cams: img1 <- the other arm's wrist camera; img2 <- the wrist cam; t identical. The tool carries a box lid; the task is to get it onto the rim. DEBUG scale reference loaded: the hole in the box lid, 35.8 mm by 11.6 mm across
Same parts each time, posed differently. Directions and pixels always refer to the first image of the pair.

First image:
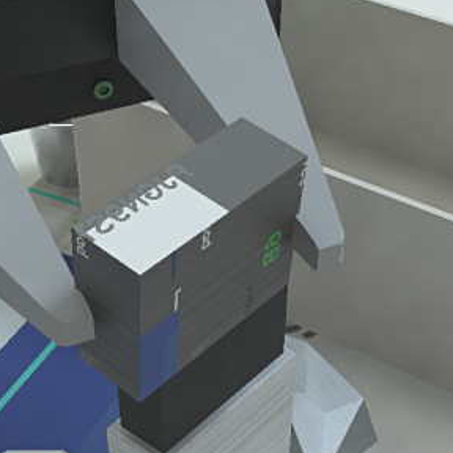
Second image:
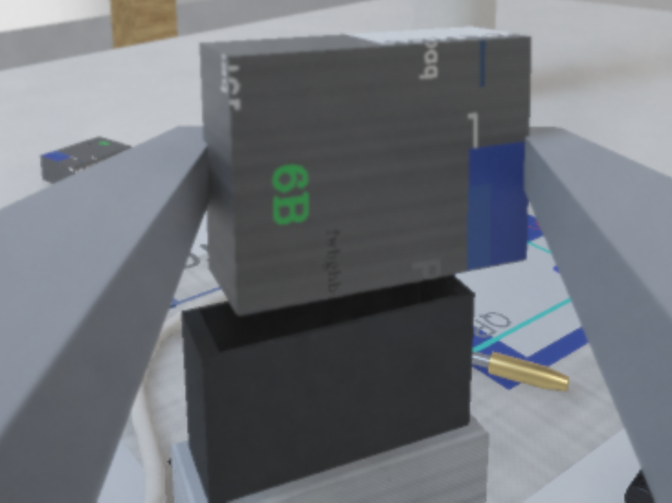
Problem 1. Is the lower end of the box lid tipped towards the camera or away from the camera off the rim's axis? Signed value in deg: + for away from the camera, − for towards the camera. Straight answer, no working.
+5

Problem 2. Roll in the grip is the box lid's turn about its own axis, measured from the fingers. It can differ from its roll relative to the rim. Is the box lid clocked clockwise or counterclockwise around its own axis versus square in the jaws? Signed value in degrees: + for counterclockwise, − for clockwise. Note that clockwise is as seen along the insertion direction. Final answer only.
+24

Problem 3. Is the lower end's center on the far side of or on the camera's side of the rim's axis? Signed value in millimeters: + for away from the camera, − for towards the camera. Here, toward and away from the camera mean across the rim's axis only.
-5.2

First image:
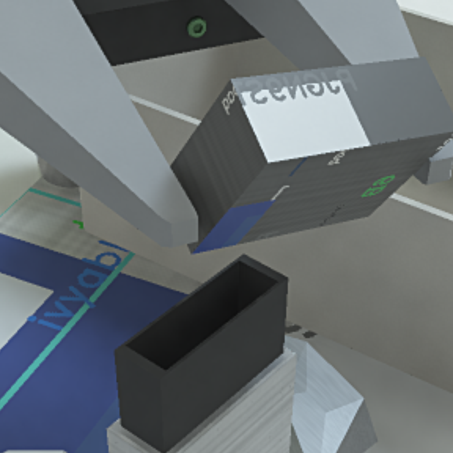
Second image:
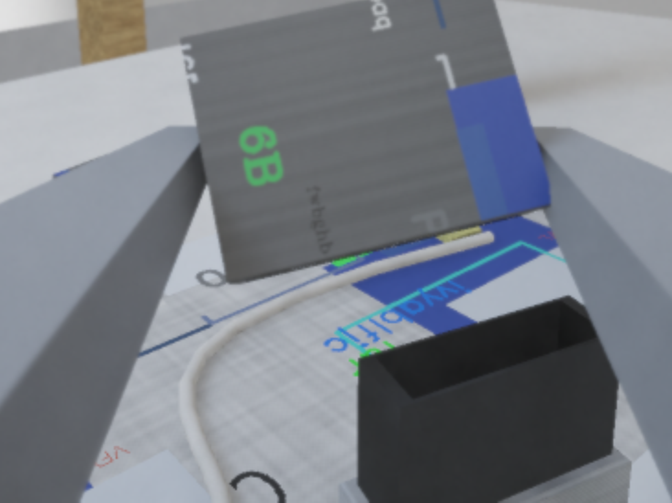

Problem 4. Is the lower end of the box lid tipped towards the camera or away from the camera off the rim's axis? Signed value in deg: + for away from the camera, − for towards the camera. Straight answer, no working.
+21

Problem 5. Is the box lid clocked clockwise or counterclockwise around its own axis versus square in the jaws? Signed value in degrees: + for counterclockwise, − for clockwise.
+3

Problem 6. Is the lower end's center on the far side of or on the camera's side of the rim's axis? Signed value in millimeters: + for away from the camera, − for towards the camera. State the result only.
+10.9
